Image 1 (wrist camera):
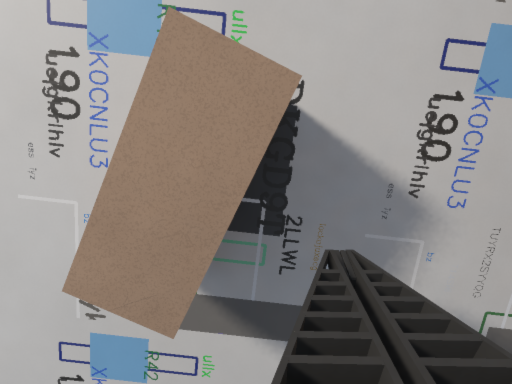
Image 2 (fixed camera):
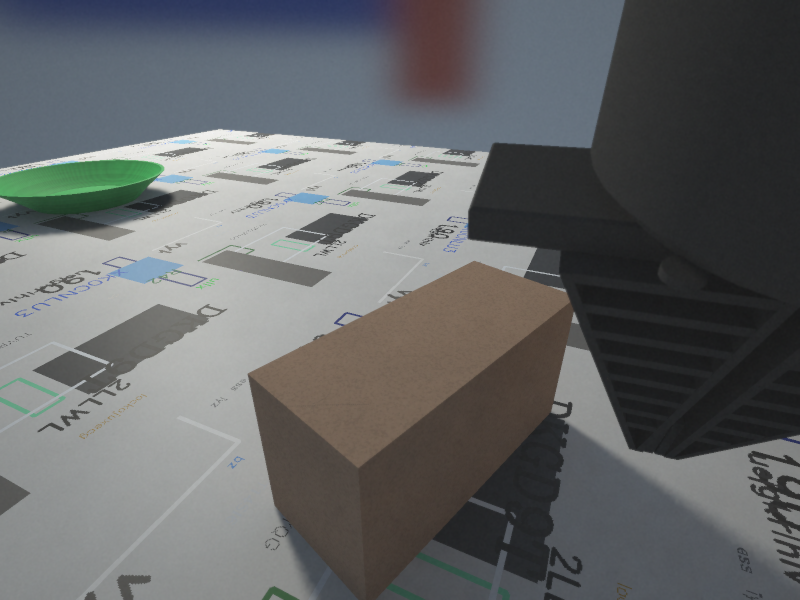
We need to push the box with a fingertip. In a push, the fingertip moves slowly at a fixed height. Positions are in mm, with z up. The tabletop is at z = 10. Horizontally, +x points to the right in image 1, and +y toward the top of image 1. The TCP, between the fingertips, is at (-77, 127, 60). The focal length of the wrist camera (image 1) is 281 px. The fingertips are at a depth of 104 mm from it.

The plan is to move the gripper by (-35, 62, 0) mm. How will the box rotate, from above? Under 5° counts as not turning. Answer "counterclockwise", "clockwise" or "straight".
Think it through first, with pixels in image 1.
The push goes from (338, 255) to (240, 78).
In image 1, it goes mostly up.
The center of mass is at (191, 180). Projected to the push's height, it's at (176, 189).
The push's line passes right of the center of mass.
Pushing up, right of the center of mass, turns it counterclockwise.
Answer: counterclockwise
